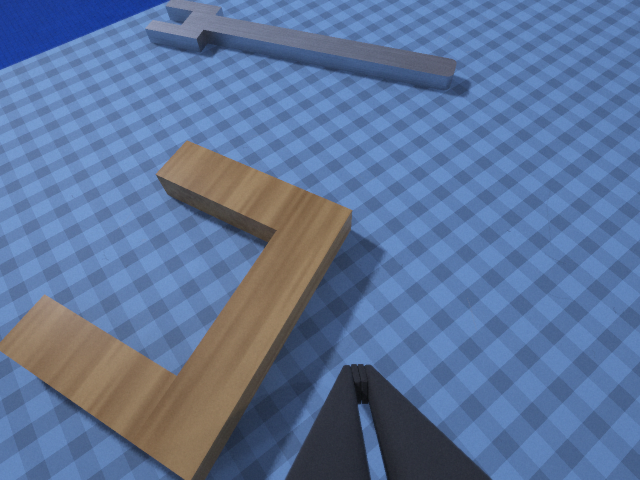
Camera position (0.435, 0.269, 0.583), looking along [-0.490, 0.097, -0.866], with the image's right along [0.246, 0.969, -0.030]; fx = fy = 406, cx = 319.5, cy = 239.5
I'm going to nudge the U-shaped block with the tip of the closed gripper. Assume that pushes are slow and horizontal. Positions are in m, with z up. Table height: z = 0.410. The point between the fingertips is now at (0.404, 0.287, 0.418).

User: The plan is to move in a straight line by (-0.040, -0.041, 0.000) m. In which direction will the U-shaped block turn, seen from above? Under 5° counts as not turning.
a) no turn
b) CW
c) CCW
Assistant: a

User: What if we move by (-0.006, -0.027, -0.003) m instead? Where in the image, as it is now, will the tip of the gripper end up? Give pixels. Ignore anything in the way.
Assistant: (286, 377)

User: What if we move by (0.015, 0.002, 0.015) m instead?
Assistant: (378, 407)

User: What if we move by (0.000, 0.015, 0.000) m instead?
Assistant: (394, 364)

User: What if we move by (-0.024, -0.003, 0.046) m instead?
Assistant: (332, 271)
